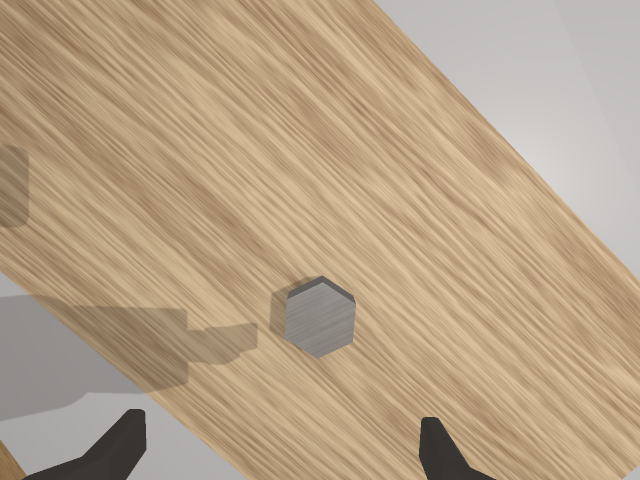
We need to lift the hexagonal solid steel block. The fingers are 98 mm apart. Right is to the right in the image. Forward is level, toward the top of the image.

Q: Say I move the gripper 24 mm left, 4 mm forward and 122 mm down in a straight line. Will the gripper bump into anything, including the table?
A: Yes.
